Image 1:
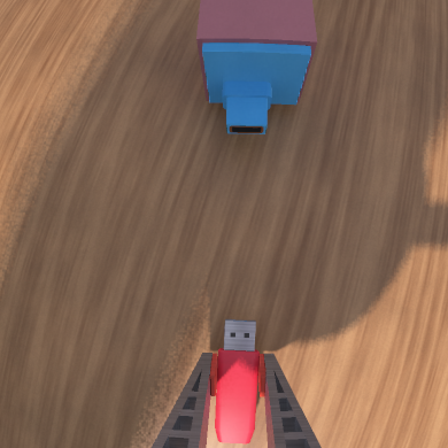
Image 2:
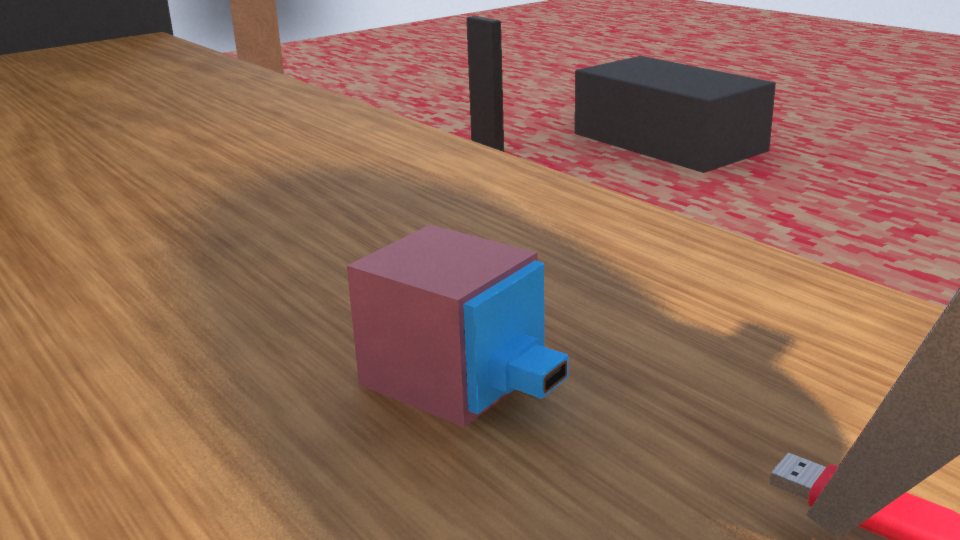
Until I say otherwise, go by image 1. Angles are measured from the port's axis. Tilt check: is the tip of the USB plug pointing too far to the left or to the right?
right

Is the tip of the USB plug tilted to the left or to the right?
The tip is tilted to the right.

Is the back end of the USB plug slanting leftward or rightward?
It slants leftward.

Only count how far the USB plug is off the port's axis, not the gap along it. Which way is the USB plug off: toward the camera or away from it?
Away from the camera, 4.0 mm.

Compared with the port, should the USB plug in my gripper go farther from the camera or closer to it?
It should go closer to the camera.

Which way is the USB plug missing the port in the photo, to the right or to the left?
It's missing it to the left.

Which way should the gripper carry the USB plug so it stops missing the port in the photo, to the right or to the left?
It should carry it to the right.

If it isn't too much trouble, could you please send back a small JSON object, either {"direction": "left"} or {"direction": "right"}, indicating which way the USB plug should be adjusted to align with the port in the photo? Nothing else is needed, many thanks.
{"direction": "right"}
